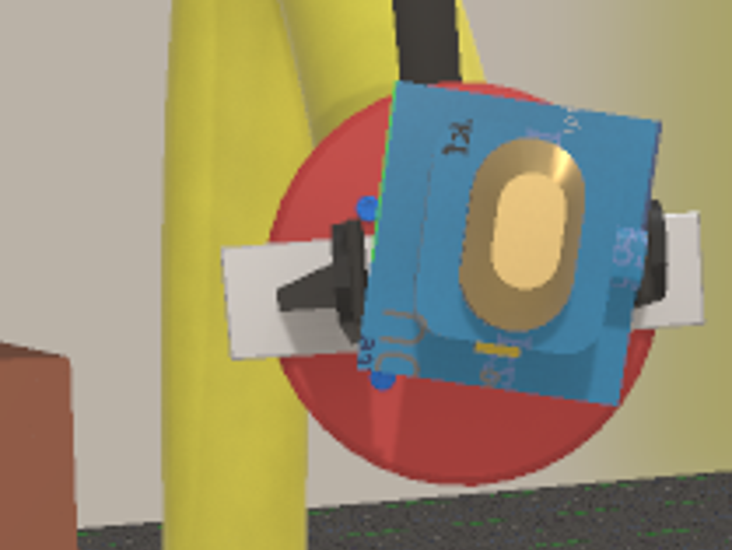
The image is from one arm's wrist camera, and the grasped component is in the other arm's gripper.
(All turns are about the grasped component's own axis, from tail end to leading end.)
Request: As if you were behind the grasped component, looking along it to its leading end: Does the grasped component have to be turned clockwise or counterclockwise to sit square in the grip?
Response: clockwise
